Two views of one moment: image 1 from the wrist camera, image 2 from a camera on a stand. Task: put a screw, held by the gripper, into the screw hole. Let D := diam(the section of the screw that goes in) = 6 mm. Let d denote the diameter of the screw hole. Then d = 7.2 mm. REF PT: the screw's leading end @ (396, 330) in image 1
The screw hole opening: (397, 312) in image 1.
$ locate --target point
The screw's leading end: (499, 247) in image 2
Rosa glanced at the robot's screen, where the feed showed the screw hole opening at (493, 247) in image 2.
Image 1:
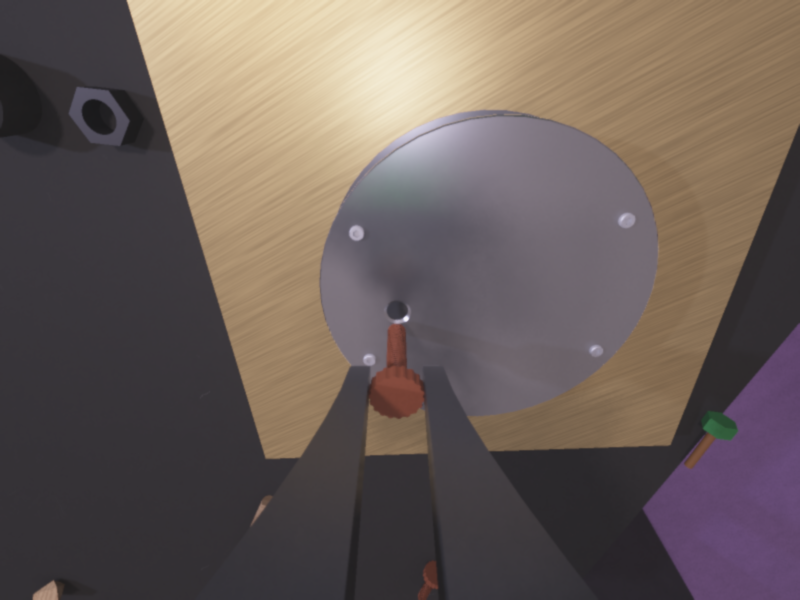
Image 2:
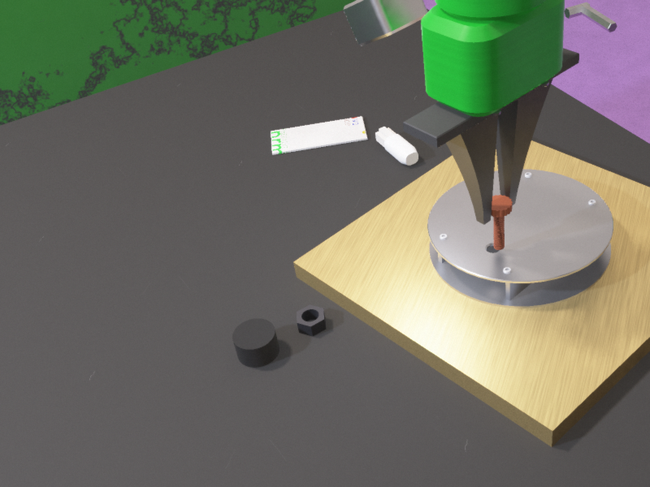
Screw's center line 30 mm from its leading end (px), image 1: (396, 395)

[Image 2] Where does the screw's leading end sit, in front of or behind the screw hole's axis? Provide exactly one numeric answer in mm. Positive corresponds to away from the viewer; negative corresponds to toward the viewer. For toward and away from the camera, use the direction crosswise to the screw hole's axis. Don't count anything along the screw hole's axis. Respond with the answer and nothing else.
-3

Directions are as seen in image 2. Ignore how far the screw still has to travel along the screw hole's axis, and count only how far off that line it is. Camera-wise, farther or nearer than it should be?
Nearer
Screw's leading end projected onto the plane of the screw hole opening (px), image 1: (396, 324)
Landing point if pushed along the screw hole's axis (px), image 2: (499, 251)

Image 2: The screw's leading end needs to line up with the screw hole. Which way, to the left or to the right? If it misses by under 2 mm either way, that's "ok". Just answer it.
Left

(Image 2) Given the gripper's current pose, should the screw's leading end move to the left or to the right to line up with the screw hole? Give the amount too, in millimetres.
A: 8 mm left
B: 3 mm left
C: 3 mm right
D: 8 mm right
B
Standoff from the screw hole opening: 4 mm

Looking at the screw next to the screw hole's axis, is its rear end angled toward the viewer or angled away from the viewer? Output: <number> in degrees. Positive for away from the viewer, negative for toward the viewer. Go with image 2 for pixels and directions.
0
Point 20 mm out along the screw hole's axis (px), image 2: (492, 220)
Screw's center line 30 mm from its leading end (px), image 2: (498, 204)
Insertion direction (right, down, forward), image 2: [0.14, 0.77, 0.62]
